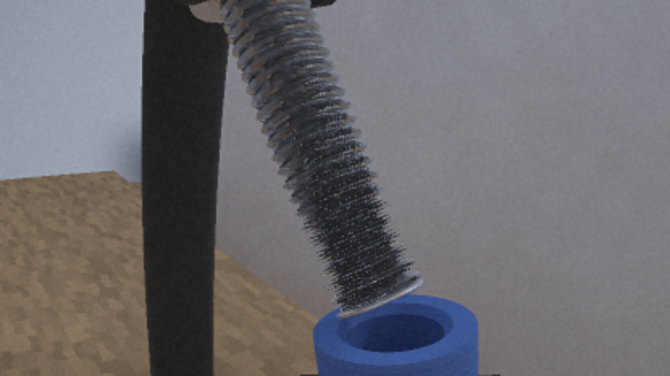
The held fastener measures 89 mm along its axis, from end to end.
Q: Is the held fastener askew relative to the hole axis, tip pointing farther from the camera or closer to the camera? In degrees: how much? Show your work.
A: If it were straight, the held fastener would be seen about 68° from end-on
It's seen about 84° from end-on
Its tail end leans 84 - 68 = 16° farther from the camera, so its tip points closer to the camera
Final answer: 16° closer
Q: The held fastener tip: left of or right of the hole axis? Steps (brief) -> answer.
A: Tip at (381, 301), hole at (395, 325)
Gap along the axis ≈ 5.8 mm
Pushed straight in, it lands at (384, 327)
Its miss has a component of 11.1 px left
Scale that way ≈ 4.7 px/mm
Offset = 11.1 / 4.7 = 2.4 mm
Final answer: Left
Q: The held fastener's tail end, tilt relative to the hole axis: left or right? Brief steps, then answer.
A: Tip at (381, 301)
50 mm back along its center line: (292, 83)
If it were straight, that would be at (366, 54)
The difference has a component of 79.7 px left
At about 4.96 px/mm, that's 79.7 / 4.96 = 16.1 mm
Its tail end leans asin(16.1 / 50) = 19° that way, so its tip points right
Final answer: Left
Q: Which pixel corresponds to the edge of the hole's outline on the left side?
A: (346, 329)
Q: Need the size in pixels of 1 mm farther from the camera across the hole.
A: 1.9
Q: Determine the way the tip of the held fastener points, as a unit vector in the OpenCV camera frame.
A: [0.38, 0.92, 0.09]
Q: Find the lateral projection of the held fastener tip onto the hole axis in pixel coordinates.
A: (393, 300)
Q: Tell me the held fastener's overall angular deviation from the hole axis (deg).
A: 24
